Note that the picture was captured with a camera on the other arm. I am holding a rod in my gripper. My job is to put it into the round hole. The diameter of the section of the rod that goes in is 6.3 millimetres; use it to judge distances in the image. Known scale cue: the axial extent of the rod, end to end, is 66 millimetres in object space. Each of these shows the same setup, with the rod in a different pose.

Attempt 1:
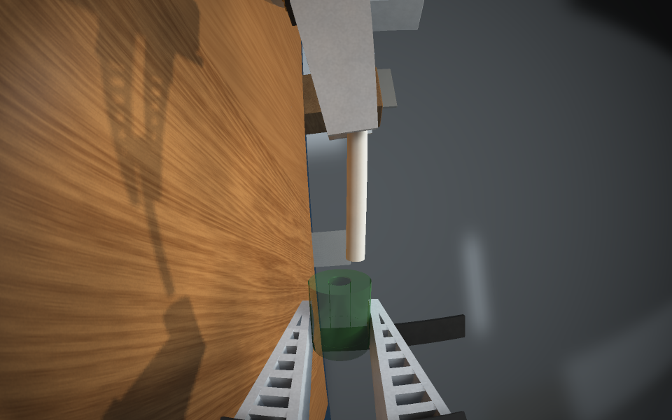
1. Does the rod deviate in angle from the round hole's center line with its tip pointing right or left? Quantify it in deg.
Left, 2 degrees
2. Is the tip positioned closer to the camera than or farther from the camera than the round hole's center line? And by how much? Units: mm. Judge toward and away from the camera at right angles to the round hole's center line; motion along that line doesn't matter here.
Closer, 1 mm
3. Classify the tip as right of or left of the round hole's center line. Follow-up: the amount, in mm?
Right, 5 mm
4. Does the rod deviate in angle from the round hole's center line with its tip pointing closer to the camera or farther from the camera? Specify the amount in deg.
Farther, 2 degrees
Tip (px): (355, 258)
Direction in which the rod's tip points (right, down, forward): [0.00, 0.98, 0.20]

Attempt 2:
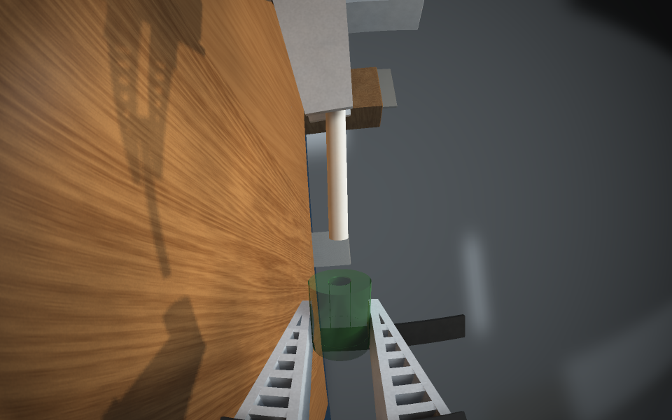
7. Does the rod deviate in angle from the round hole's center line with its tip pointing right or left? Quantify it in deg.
0 degrees
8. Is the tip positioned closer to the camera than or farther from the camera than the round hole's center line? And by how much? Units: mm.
0 mm
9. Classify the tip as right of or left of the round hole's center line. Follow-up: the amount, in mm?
0 mm
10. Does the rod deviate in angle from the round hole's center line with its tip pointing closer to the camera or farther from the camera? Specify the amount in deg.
0 degrees
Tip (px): (338, 237)
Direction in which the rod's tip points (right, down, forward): [0.03, 0.99, 0.16]

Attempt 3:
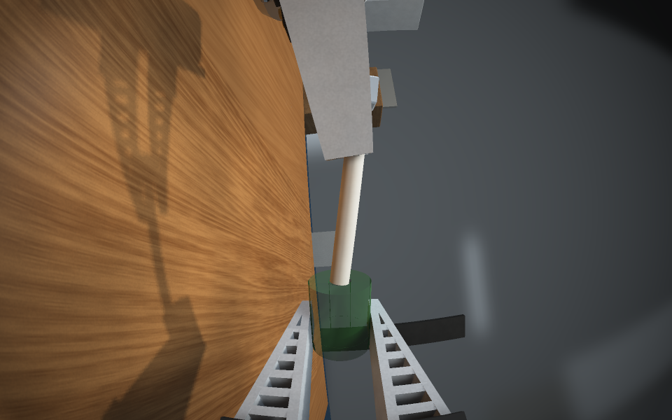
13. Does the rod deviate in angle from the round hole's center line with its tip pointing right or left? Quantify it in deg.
Left, 8 degrees
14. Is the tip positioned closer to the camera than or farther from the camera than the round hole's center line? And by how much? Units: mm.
Closer, 5 mm
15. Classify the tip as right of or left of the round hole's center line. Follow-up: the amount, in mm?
0 mm
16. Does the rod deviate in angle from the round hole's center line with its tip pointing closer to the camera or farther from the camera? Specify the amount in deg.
Closer, 5 degrees
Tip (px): (339, 281)
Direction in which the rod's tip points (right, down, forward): [-0.11, 0.99, 0.08]

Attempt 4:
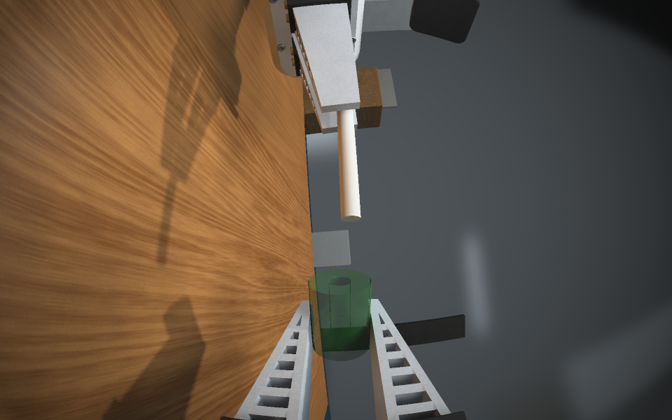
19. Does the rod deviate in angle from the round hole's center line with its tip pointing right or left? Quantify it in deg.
Right, 1 degree
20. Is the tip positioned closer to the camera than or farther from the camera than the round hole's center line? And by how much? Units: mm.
Closer, 2 mm
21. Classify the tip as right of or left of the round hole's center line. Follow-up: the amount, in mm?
Right, 4 mm
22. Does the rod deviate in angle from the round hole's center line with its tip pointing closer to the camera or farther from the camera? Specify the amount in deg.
Closer, 30 degrees
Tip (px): (350, 218)
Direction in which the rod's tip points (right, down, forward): [0.03, 0.94, -0.35]

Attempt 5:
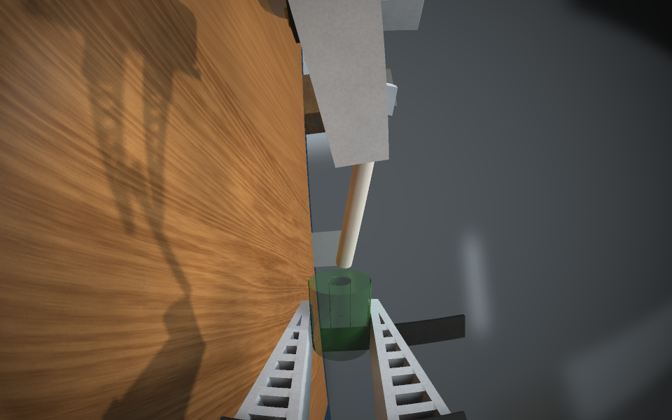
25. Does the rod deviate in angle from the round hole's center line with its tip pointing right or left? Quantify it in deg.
Left, 10 degrees
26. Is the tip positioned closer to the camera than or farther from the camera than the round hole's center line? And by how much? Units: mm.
Farther, 12 mm
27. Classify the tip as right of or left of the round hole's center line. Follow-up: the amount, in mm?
Right, 2 mm
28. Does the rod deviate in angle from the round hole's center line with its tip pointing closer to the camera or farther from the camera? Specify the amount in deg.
Farther, 20 degrees
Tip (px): (343, 262)
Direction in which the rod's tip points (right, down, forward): [-0.14, 0.86, 0.48]
